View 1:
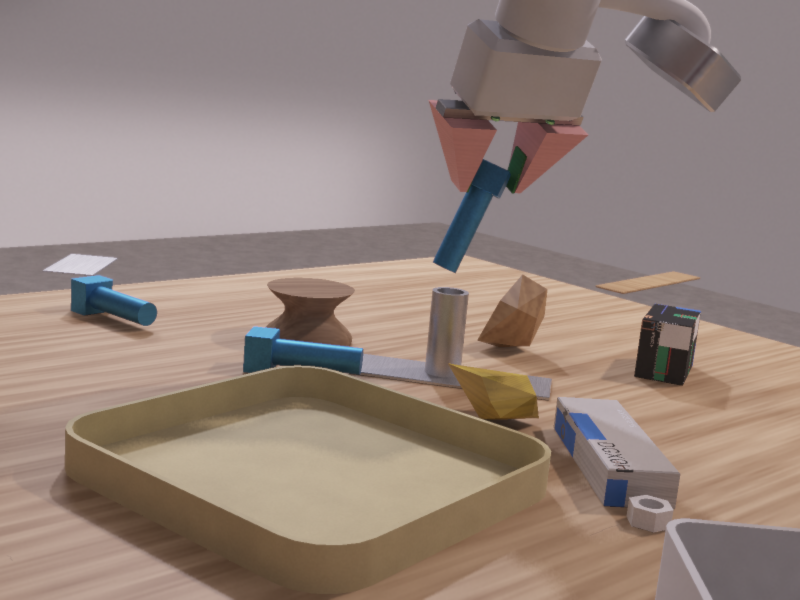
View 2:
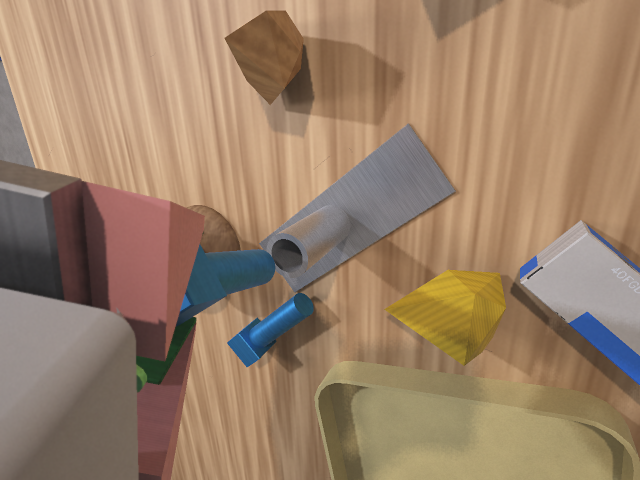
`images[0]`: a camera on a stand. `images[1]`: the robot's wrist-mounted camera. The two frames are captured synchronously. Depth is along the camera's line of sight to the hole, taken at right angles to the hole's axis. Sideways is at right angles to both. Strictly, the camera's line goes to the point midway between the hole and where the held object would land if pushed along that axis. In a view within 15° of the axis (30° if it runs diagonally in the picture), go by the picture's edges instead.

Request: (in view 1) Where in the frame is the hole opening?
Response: [450, 291]
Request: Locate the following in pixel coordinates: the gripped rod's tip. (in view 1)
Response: [444, 267]
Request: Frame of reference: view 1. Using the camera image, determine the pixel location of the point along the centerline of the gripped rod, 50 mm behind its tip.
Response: [483, 186]
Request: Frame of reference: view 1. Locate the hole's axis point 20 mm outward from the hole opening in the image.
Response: [454, 256]
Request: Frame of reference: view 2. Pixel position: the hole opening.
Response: [286, 256]
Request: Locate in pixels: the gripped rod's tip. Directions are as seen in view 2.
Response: [258, 267]
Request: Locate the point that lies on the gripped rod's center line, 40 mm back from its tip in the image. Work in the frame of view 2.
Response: [199, 277]
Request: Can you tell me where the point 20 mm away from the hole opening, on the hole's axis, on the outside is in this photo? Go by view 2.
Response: [259, 275]
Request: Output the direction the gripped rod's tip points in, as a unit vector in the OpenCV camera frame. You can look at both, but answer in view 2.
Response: [0.26, -0.02, 0.97]
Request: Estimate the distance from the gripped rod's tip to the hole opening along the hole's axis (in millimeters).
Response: 12.2 mm
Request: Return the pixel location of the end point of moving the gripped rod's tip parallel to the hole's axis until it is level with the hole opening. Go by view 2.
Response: [275, 256]
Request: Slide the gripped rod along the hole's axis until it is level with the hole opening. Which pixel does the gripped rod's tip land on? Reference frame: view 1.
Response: [441, 289]
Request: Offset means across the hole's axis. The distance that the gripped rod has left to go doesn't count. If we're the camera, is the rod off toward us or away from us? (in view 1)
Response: away from us
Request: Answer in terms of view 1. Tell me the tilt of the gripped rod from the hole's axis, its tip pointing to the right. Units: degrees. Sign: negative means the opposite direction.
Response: -20
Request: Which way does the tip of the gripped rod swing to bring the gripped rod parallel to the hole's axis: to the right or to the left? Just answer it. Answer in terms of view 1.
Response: Right
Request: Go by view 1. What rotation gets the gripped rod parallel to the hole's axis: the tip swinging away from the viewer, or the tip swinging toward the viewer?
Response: Away
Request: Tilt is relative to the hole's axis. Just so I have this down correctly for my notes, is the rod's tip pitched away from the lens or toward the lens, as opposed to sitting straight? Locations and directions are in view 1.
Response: Toward
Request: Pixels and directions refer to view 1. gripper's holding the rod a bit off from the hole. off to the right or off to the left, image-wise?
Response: to the left
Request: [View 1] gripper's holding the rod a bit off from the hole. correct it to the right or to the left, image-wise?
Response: to the right
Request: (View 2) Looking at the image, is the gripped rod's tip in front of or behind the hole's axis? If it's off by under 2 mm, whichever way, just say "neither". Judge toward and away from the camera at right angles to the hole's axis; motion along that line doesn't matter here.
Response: Behind
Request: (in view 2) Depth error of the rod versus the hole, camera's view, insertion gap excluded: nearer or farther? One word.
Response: farther
